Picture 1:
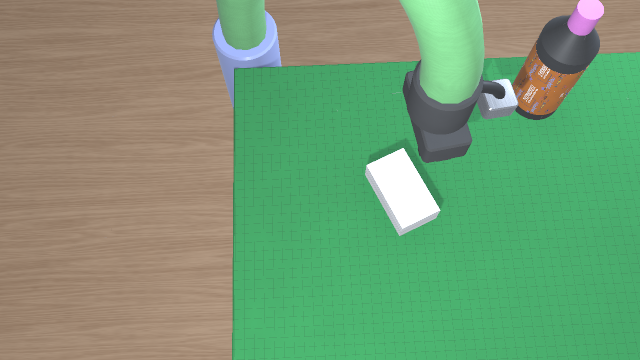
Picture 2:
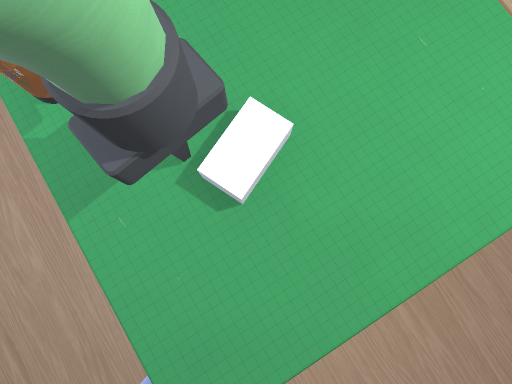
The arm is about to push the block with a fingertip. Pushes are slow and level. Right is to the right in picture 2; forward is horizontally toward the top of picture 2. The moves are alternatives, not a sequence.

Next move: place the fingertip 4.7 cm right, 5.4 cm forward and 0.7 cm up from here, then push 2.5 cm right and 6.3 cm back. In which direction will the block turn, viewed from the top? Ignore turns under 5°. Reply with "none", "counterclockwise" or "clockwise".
clockwise

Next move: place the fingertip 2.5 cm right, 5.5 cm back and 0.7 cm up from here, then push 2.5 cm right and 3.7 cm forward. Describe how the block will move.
It slides along with almost no turn.

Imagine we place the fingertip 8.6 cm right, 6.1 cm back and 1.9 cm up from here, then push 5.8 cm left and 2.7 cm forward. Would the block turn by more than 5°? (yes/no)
yes

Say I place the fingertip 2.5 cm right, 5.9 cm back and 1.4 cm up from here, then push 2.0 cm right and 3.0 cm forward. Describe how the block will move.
It slides along with almost no turn.

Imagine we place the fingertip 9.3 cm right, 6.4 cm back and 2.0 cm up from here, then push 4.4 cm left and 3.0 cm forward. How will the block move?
It slides, and turns clockwise by about 20° (seen from above).

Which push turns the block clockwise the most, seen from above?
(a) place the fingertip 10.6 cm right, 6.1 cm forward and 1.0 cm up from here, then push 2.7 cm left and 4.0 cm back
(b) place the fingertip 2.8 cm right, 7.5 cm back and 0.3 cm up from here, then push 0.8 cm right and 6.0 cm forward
(b)
